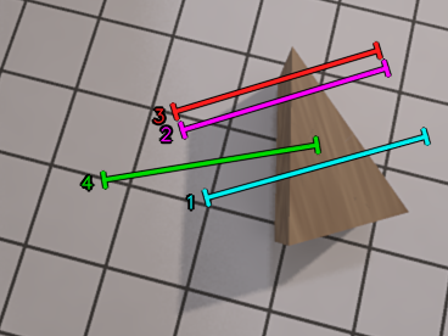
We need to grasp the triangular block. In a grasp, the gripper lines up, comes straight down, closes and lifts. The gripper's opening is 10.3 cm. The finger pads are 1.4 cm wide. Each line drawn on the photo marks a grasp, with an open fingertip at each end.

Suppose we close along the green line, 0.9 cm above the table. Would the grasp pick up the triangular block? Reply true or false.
false
